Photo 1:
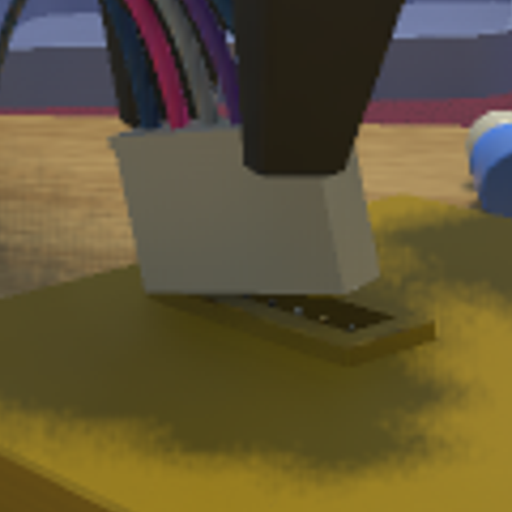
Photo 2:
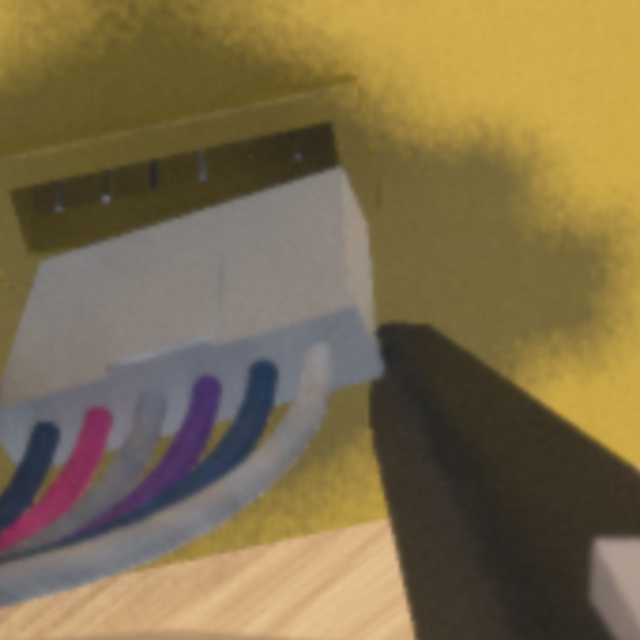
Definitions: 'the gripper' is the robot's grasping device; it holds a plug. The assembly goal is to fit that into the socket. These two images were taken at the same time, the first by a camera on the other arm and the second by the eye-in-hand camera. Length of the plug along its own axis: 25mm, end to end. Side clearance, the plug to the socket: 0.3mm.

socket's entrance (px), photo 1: (283, 296)
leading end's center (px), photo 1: (258, 286)
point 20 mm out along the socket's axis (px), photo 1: (277, 166)
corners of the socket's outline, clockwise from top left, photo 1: (180, 277), (225, 264), (397, 317), (349, 332)
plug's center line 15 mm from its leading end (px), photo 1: (238, 187)
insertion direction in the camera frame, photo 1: [0.06, 0.97, 0.22]
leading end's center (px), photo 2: (200, 241)
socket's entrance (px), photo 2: (178, 188)
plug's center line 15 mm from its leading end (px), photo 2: (189, 327)
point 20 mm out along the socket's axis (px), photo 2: (181, 282)
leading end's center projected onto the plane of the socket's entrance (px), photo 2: (199, 227)
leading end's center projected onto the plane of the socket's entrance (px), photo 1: (259, 307)

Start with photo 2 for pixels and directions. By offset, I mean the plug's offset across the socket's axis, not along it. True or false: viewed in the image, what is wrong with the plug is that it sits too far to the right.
True

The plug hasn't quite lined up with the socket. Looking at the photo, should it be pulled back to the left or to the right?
It should be pulled back to the left.

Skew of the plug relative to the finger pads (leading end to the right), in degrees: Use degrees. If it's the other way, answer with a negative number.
5

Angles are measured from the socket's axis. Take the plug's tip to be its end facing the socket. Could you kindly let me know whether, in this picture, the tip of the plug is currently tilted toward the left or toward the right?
The tip is tilted toward the right.

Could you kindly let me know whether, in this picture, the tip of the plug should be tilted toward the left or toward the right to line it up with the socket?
The tip should be tilted toward the left.

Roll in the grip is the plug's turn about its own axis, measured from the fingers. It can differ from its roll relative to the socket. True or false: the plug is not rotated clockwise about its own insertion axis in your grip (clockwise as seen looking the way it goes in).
True

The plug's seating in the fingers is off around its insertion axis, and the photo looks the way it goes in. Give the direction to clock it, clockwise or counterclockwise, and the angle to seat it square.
clockwise, 24°

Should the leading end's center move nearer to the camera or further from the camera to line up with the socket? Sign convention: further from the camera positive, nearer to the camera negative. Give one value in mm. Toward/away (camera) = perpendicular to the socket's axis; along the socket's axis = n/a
-5.5

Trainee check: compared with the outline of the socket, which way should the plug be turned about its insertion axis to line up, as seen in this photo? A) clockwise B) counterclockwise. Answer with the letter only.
A

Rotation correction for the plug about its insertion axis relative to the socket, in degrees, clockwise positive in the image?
+11
